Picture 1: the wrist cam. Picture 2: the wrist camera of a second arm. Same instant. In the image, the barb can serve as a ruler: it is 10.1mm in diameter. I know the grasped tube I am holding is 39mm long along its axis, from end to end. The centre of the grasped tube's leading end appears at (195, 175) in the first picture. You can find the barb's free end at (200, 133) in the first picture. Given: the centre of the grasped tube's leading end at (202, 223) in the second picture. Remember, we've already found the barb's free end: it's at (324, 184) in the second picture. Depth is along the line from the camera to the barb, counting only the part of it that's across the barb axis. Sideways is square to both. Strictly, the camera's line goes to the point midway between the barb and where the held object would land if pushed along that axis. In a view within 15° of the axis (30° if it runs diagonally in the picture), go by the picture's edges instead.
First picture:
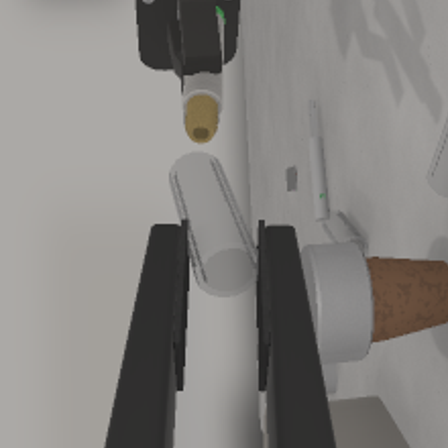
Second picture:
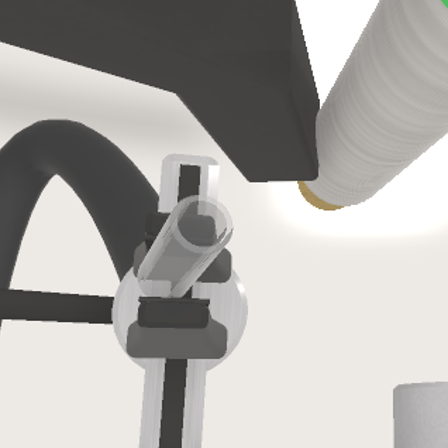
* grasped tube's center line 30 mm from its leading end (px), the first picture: (220, 245)
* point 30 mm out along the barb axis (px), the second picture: (296, 218)
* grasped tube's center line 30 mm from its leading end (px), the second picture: (172, 266)
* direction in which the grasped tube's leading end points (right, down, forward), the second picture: [0.47, -0.36, -0.81]
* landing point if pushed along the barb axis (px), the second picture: (208, 177)
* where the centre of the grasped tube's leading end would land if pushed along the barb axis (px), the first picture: (201, 82)

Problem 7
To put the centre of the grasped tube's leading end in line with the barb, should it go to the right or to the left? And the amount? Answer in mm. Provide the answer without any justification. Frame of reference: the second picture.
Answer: right, 17 mm

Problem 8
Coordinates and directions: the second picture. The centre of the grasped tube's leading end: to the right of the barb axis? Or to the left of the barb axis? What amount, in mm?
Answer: left, 17 mm

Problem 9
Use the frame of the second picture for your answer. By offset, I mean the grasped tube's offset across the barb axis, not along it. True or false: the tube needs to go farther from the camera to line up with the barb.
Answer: True

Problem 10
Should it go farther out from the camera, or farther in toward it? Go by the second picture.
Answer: Farther out from the camera, 7 mm.

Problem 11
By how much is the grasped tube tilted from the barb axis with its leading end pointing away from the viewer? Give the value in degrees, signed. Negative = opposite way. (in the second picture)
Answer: 16

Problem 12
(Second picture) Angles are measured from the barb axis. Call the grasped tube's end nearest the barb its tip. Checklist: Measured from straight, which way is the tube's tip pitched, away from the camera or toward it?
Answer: The tip is pitched 16° away from the camera.

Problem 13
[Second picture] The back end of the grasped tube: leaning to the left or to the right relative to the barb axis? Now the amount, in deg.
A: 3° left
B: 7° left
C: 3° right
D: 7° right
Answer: B

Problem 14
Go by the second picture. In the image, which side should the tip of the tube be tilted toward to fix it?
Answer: Left

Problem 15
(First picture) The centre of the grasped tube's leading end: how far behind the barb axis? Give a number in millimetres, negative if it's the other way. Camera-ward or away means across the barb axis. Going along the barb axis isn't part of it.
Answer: -19

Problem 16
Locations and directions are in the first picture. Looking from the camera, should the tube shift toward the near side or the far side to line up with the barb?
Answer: Far side
